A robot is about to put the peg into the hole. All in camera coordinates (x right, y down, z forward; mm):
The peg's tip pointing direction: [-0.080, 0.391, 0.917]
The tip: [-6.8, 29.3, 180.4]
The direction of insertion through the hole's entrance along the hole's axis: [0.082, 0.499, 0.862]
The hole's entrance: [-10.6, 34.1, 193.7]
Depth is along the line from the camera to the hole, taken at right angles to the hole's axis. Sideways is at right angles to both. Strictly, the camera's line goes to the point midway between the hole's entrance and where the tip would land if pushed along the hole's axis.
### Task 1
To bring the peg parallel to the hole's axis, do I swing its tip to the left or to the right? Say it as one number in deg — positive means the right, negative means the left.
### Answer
6
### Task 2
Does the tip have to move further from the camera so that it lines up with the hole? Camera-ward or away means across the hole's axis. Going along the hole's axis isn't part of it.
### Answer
Yes
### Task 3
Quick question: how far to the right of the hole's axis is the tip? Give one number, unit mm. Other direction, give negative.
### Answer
3.8
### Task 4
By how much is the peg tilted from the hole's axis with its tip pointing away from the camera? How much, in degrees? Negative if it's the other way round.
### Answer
10
